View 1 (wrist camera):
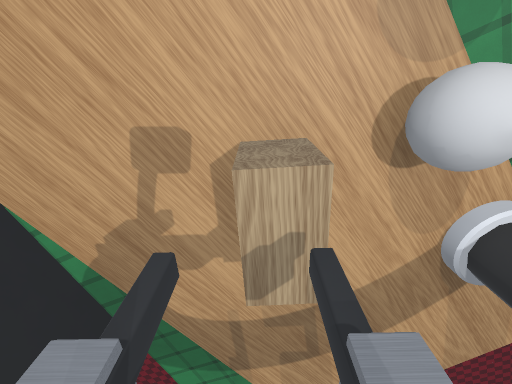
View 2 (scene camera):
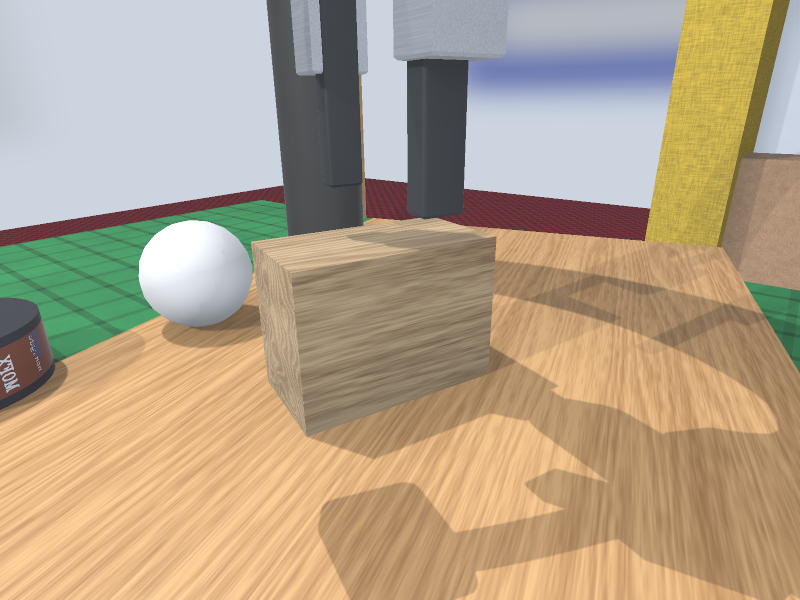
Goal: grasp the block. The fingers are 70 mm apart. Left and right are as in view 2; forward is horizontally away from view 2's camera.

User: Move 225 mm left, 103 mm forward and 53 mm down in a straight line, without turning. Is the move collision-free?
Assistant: Yes
